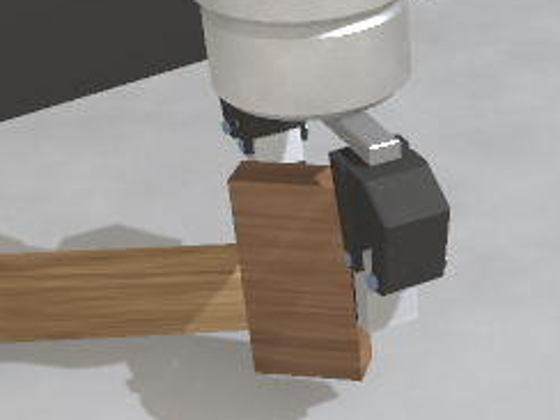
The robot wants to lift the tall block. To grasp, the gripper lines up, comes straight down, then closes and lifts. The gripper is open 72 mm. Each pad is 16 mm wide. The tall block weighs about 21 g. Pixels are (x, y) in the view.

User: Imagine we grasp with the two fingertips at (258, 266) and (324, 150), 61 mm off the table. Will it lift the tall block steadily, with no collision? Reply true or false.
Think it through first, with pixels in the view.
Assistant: Way in: clear.
The fingers overlap it by 11 mm from their tips.
Width at the pads: 12 mm
Once gripped, the pads press on it head-on.
Weight: about 21 g
Center of mass: (303, 273), 1 mm horizontally from the middle of where it's gripped
The pads can hold that.
Answer: true
